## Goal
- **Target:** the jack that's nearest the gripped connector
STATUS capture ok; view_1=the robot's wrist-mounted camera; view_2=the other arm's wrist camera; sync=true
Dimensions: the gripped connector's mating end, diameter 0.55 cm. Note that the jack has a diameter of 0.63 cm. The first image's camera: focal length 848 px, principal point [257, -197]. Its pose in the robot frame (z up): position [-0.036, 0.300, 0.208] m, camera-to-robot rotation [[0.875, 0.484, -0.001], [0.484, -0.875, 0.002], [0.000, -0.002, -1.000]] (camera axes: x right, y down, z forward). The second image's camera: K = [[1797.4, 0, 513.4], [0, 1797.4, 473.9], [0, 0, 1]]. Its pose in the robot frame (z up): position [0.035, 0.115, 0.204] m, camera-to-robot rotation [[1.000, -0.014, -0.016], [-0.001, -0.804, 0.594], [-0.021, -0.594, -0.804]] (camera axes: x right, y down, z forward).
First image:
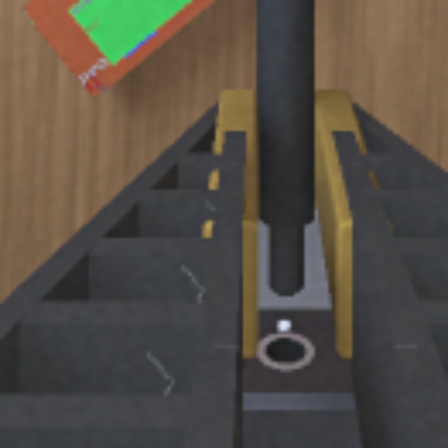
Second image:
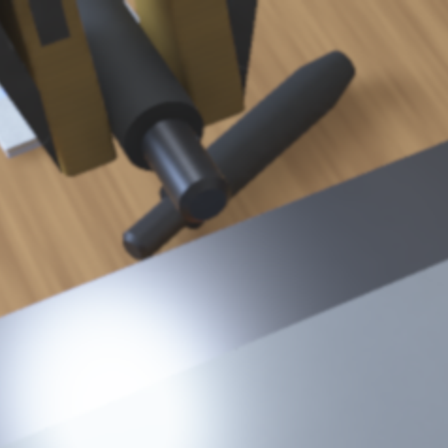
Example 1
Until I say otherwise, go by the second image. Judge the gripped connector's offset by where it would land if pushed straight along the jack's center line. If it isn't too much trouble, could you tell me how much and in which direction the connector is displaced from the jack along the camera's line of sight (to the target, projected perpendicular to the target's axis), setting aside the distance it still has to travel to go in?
2 mm toward the camera

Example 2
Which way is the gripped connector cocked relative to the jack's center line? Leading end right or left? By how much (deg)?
0°
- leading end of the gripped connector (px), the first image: [286, 289]
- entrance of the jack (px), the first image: [285, 350]
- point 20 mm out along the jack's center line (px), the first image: [285, 218]
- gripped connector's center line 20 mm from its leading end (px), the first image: [286, 154]
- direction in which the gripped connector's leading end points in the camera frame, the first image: [0.00, 1.00, -0.01]
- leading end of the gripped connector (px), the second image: [208, 204]
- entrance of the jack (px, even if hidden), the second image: [255, 290]
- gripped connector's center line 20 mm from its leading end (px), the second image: [130, 84]
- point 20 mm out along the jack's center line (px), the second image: [173, 162]
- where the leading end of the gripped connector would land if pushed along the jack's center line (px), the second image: [253, 274]
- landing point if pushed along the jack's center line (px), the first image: [286, 360]

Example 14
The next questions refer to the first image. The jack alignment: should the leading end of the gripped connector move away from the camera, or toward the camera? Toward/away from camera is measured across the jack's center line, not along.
away

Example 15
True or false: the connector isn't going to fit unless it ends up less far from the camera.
False
